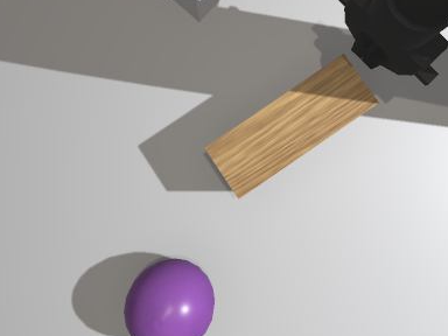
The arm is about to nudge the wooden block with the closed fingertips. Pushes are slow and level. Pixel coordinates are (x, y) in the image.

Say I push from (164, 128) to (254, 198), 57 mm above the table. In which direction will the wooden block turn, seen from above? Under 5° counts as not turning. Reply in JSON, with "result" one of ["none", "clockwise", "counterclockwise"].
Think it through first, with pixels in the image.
In the image, it goes mostly right.
The center of mass is at (289, 128).
The push's line passes below the center of mass.
Pushing right, below the center of mass, turns it counterclockwise.
Answer: {"result": "counterclockwise"}
